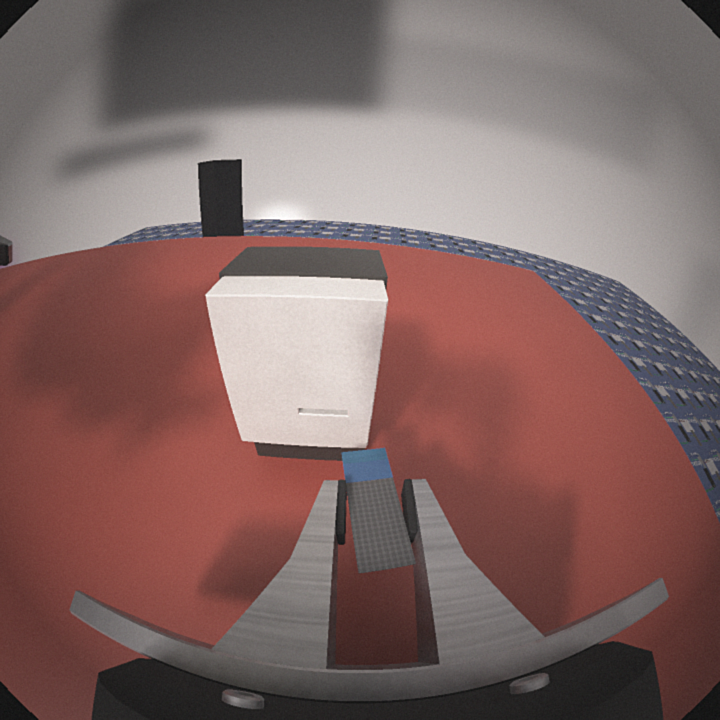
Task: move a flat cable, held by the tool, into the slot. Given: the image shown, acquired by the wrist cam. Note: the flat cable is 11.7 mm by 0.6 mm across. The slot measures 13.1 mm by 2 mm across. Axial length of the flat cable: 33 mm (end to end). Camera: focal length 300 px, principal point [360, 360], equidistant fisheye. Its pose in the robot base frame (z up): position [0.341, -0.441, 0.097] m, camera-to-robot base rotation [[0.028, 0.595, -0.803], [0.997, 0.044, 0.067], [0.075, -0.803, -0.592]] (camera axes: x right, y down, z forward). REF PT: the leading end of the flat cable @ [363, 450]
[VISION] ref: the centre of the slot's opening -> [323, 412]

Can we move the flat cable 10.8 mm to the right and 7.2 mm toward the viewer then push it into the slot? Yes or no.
No. That move goes the wrong way. Swing the flat cable's tail end 6° to the left and 5° away from the viewer, pivoting on its leading end. Turn it 4° clockwise, as seen from its tail end. Move the flat cable 10.8 mm to the left and 7.2 mm toward the viewer. Then push it straight in.
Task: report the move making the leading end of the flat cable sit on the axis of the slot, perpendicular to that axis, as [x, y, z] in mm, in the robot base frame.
[0.0, -11.0, 6.9]
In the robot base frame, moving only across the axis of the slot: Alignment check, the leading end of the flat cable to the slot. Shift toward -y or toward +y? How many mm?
11.0 mm -y
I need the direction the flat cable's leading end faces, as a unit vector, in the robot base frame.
[-0.99, -0.11, -0.09]
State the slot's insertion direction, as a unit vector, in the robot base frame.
[-1.00, 0.00, 0.00]
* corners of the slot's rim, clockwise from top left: [298, 408], [348, 411], [347, 416], [299, 413]
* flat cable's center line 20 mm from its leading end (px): [376, 515]
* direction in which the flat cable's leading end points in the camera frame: [-0.14, -0.53, 0.84]
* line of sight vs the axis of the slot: 47°
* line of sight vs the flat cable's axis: 50°
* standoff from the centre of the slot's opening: 7.2 mm
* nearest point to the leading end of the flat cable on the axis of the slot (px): [321, 433]
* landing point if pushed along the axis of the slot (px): [362, 430]
